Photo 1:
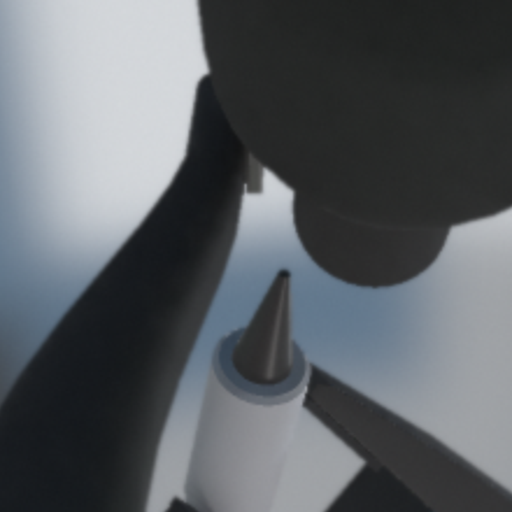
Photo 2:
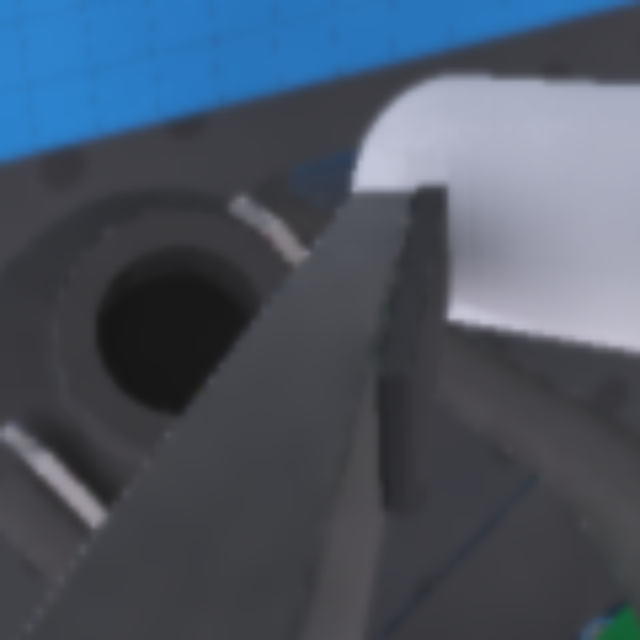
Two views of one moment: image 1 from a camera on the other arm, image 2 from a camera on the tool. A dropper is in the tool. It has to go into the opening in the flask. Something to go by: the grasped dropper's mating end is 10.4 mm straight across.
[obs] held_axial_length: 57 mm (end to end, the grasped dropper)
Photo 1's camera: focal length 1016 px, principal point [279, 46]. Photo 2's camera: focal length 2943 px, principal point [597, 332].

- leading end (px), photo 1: [284, 273]
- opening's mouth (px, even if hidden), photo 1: [371, 211]
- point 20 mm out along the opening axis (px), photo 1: [360, 261]
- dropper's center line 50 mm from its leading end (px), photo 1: [234, 471]
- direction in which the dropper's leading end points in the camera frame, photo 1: [0.18, -0.84, -0.51]
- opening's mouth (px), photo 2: [182, 330]
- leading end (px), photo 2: [299, 180]
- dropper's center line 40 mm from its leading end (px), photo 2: [617, 215]
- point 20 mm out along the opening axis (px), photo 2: [191, 301]
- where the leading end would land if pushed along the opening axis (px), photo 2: [275, 231]
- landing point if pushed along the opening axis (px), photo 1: [285, 209]
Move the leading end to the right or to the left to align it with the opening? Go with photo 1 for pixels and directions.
right
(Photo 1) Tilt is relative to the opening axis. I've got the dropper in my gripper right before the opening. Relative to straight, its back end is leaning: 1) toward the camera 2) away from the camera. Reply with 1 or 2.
1
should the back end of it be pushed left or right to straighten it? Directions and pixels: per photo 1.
right
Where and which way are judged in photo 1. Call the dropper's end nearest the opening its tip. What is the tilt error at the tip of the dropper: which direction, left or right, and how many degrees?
Right, 7.0°
